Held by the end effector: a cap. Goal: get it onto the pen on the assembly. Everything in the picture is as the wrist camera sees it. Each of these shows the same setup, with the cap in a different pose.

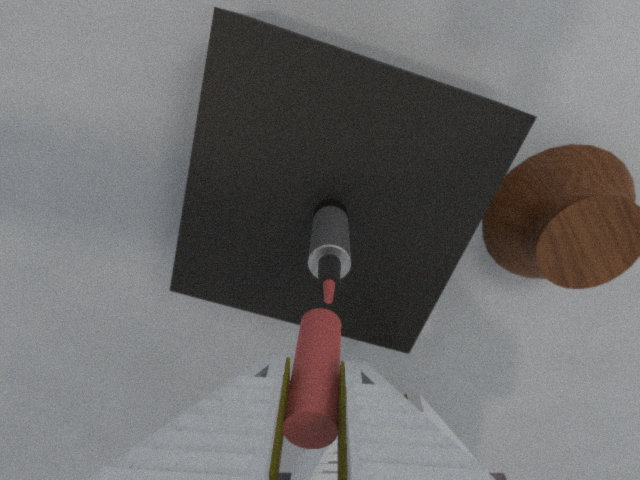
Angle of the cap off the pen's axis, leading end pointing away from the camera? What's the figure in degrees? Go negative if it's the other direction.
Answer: 0

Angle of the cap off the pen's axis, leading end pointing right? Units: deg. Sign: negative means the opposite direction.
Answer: 2

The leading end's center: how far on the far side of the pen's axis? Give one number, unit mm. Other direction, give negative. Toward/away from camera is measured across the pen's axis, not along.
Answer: -0.5

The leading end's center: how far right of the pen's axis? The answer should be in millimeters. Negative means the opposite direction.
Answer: -1.9

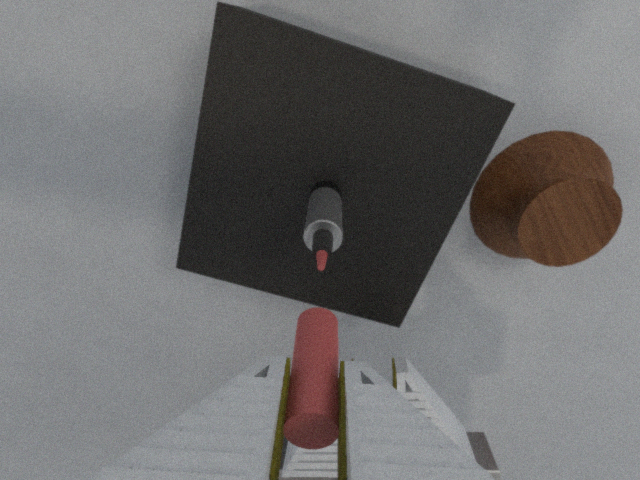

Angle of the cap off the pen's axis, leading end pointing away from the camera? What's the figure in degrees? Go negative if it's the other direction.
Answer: 0

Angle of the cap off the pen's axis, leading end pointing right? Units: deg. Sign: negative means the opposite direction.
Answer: 0

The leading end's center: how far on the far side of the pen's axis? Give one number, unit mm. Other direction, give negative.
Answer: 0.0

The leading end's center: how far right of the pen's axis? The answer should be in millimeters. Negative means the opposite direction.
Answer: 0.0
